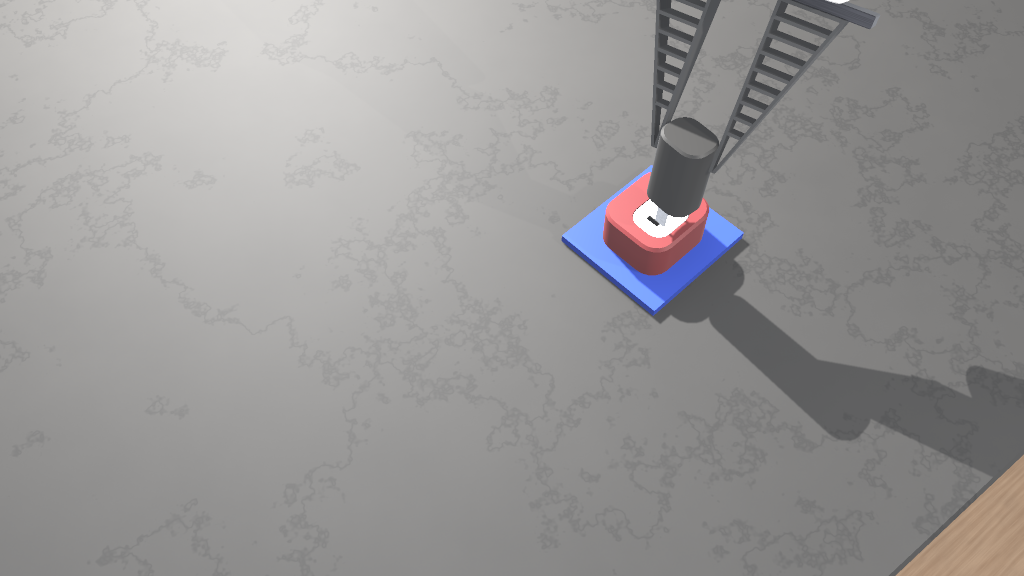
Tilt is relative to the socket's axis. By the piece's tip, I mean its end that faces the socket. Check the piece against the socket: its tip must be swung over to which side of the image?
Right
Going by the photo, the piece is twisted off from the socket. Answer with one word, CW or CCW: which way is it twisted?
CW
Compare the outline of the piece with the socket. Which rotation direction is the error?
Clockwise
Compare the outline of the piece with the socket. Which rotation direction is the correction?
Counterclockwise
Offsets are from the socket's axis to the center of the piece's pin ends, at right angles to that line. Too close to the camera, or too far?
Too close.
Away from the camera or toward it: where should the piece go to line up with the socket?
Away from it
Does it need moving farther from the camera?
Yes.
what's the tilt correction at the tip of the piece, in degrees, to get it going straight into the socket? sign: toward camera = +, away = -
-4°
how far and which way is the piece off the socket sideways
4.1 mm right
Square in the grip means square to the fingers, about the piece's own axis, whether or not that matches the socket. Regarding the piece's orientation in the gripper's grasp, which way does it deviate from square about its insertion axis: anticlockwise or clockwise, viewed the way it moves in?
Clockwise
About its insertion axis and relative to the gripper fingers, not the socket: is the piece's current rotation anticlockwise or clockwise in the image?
clockwise
